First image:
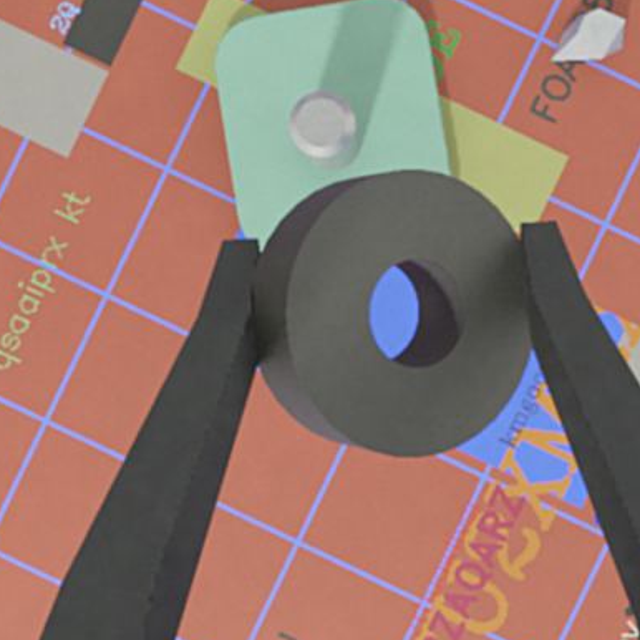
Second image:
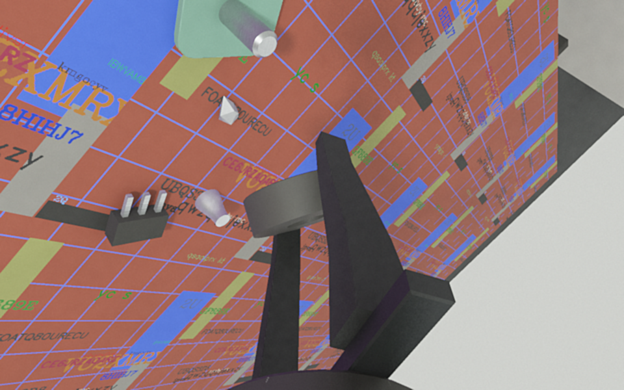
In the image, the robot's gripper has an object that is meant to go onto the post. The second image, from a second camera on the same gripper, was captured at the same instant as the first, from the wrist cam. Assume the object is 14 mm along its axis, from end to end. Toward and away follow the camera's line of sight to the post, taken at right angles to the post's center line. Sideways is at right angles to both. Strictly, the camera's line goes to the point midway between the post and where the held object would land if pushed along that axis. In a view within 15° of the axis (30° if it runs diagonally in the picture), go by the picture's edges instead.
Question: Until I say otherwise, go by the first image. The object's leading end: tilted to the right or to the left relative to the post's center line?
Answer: left
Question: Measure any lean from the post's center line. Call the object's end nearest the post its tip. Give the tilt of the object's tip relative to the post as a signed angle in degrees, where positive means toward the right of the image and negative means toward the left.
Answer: -30°
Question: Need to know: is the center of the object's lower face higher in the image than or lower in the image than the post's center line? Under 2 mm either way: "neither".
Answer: lower
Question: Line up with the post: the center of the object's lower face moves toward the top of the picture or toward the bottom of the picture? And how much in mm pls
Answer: 41 mm up
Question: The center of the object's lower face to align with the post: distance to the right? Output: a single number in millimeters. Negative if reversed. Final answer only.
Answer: -15
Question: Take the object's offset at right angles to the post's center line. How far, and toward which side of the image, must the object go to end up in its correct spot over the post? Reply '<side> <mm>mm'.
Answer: left 15mm
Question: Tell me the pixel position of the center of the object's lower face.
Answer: (373, 311)
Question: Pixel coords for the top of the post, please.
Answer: (321, 122)
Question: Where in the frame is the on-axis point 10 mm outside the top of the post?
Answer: (317, 117)
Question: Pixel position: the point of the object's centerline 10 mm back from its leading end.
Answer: (404, 312)
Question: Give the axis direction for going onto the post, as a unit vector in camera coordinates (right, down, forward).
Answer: [0.00, 0.00, 1.00]
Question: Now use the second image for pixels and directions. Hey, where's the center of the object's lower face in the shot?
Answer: (296, 186)
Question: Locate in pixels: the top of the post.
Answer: (267, 46)
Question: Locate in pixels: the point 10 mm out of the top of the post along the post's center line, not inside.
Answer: (278, 56)
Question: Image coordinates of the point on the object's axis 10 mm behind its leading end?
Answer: (304, 210)
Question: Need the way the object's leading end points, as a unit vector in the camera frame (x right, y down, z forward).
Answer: [-0.30, -0.94, 0.14]
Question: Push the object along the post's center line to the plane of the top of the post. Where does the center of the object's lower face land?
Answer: (189, 65)
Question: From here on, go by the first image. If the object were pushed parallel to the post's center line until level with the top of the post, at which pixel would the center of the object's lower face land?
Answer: (387, 301)
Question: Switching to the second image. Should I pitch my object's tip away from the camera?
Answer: Yes.
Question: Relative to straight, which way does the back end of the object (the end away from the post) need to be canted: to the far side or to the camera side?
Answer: Camera side
